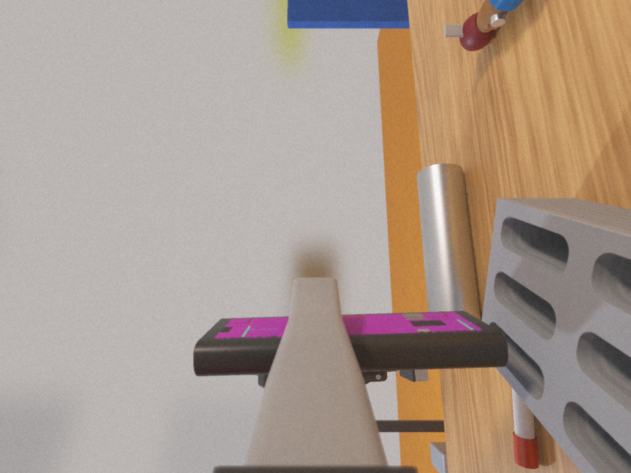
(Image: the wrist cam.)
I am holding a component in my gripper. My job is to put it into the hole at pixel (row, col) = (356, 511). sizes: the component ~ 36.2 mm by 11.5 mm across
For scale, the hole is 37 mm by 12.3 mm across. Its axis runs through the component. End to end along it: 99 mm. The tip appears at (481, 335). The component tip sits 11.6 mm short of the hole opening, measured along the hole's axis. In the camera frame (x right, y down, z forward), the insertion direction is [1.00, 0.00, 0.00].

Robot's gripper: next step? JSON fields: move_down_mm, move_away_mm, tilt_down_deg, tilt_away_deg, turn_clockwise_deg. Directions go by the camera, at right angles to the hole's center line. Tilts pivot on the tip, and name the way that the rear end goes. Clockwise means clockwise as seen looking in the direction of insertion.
{"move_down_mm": 7.2, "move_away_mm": 3.4, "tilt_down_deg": -2, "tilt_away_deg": -1, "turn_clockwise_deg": 13}
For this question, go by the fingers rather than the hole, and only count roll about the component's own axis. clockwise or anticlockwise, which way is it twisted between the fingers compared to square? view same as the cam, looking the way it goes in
anticlockwise
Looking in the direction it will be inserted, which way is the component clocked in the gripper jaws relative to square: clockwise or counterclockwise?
Counterclockwise
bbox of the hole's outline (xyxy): [487, 322, 544, 399]
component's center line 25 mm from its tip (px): (412, 337)
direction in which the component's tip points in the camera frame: [1.00, -0.03, -0.01]
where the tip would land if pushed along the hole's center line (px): (513, 335)
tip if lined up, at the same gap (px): (480, 356)
